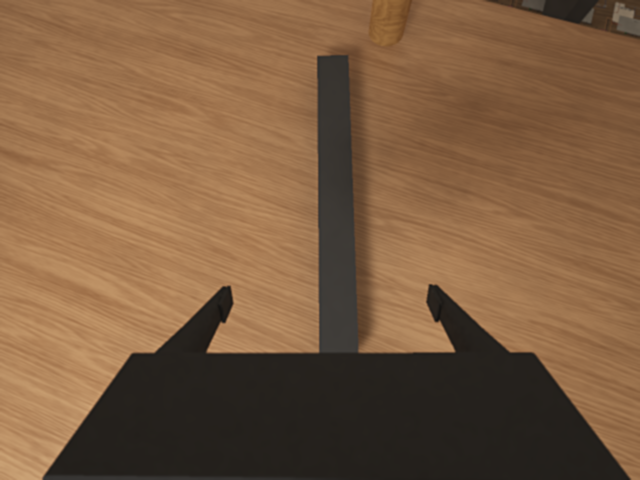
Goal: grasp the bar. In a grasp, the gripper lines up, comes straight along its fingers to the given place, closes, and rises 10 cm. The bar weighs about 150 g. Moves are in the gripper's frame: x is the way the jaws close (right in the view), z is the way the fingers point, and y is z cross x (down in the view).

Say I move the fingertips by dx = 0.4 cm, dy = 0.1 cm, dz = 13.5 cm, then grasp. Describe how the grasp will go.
It's held firmly, and lifts cleanly.
